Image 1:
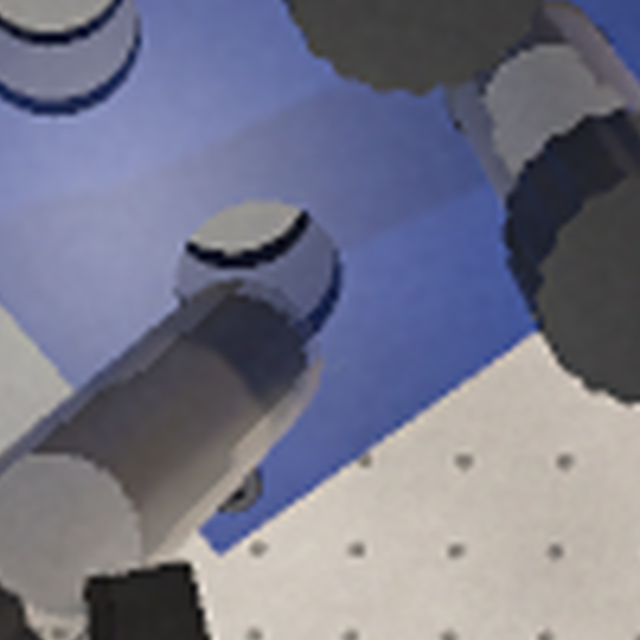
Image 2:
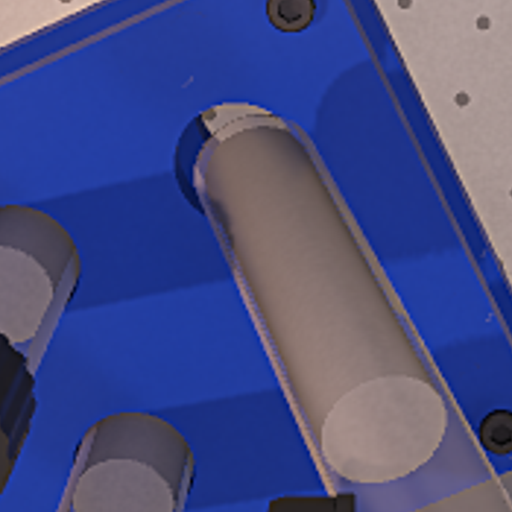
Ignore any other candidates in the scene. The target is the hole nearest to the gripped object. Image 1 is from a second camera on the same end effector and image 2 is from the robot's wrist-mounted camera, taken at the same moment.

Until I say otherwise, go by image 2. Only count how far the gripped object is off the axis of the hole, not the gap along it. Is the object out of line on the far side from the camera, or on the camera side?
On the camera side, 3.4 mm.

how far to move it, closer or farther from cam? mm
farther, 3.4 mm

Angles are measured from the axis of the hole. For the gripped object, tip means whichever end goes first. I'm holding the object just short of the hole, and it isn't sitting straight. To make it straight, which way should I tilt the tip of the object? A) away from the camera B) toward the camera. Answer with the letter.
A

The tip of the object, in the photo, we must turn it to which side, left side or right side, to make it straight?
right

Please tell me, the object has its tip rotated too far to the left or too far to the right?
Too far to the left.

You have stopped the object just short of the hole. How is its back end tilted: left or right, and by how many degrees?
Right, 19.6°

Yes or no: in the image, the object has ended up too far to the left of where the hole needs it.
No

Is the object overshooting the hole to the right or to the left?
right

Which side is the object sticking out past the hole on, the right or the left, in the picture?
right
